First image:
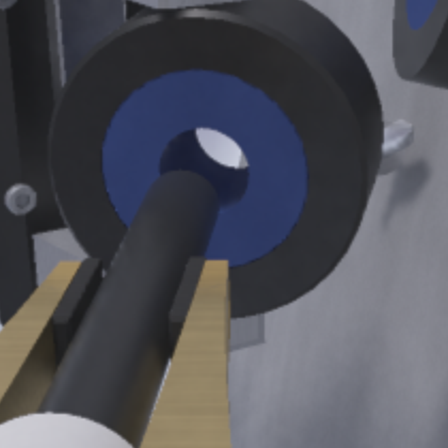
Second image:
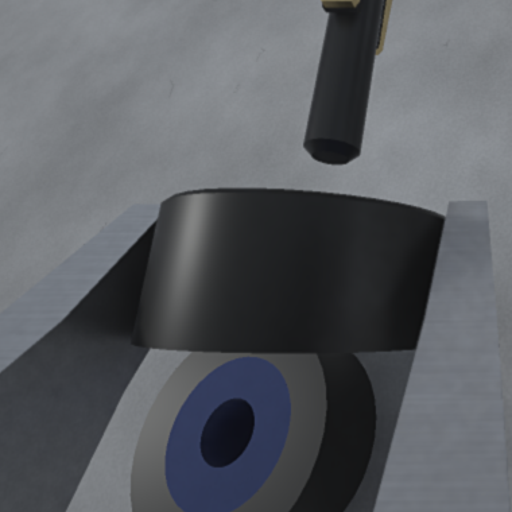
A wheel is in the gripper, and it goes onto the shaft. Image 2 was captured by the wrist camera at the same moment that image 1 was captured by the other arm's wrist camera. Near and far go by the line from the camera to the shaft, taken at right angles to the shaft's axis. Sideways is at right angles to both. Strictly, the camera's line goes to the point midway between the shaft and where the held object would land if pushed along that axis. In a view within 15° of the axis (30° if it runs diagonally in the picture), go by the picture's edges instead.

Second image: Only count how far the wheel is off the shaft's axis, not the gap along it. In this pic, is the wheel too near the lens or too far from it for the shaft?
Too far
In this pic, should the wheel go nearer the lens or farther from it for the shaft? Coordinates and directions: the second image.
Nearer
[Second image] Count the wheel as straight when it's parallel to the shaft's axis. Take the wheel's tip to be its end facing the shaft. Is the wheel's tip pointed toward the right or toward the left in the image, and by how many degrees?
Toward the left, 2°
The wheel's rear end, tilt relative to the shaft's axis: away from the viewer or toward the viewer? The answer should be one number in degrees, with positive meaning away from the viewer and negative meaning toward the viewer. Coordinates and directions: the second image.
6
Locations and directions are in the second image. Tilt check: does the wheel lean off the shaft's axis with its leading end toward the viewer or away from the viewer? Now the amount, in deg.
Toward, 6°
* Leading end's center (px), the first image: [204, 172]
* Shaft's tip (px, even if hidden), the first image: [184, 200]
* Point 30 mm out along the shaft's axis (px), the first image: [214, 128]
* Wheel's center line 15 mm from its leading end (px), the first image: [229, 136]
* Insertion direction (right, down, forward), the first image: [-0.03, 0.31, -0.95]
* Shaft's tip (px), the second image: [330, 158]
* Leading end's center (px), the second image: [321, 216]
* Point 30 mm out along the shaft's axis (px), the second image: [297, 349]
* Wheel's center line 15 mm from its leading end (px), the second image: [309, 313]
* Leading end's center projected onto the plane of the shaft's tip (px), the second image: [331, 161]
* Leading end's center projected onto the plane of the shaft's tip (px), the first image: [193, 198]
